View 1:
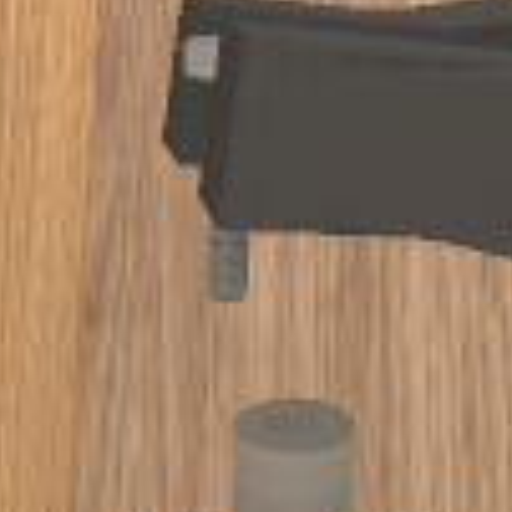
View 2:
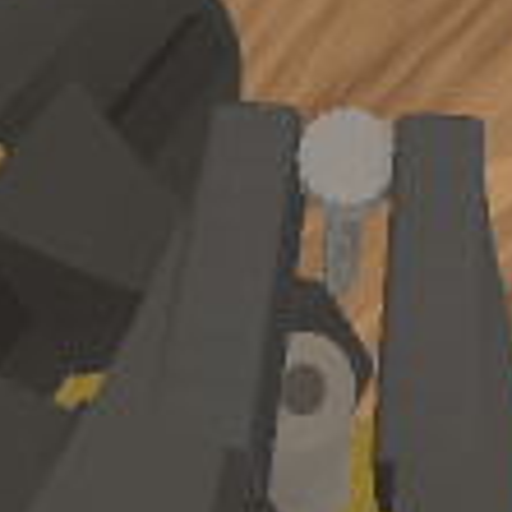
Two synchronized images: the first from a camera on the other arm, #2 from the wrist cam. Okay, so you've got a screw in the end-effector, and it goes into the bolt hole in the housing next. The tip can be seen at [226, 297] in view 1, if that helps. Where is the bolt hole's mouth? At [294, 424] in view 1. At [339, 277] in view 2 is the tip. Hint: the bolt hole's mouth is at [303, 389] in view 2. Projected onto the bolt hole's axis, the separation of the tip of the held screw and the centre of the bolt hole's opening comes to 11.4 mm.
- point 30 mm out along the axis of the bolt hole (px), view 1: [304, 99]
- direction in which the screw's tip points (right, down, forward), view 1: [-0.07, 0.99, 0.10]
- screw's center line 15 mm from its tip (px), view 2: [344, 201]
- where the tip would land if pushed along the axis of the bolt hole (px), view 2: [336, 331]
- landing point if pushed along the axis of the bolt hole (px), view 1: [223, 417]
